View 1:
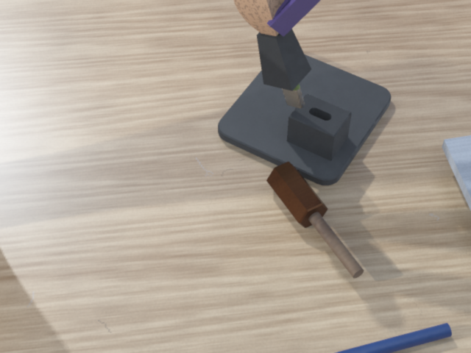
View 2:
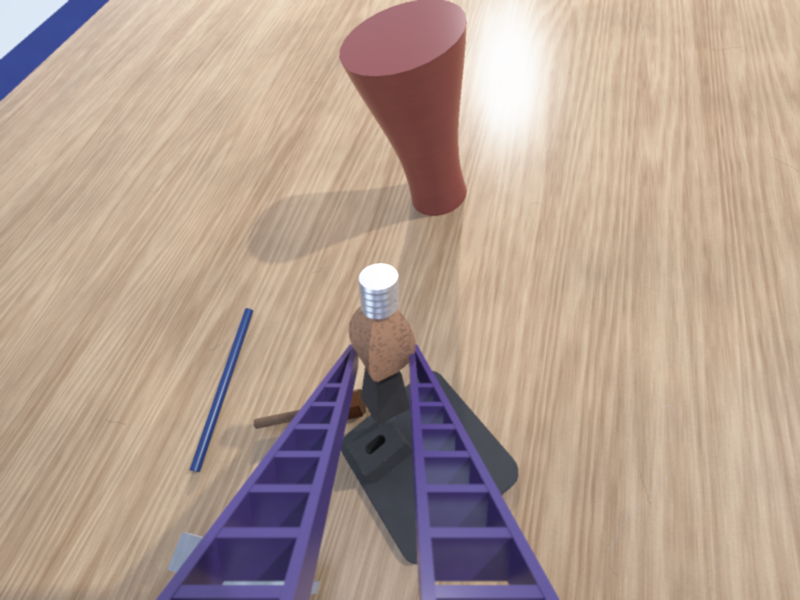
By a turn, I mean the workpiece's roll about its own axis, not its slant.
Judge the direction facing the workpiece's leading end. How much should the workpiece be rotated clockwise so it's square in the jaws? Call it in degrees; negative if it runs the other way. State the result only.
-30
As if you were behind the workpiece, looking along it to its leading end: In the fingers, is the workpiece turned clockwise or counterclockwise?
counterclockwise
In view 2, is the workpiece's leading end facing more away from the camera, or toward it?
away
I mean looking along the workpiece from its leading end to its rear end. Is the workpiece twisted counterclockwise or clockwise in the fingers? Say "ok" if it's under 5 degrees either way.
clockwise
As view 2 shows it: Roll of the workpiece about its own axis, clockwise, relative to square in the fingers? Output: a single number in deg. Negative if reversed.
-30
